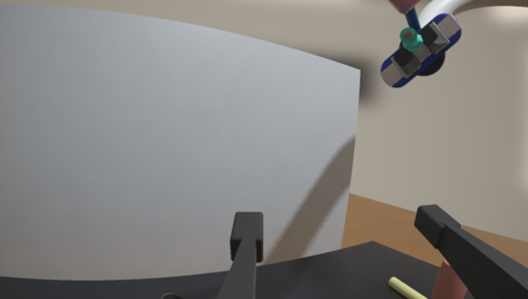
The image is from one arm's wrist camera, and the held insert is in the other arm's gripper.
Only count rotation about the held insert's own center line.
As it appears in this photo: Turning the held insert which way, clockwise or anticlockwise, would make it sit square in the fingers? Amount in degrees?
anticlockwise, 20°

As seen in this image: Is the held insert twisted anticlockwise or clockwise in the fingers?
clockwise

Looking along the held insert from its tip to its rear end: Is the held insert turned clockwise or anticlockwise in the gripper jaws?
clockwise

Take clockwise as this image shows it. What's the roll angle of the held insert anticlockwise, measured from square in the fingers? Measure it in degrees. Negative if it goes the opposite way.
-20
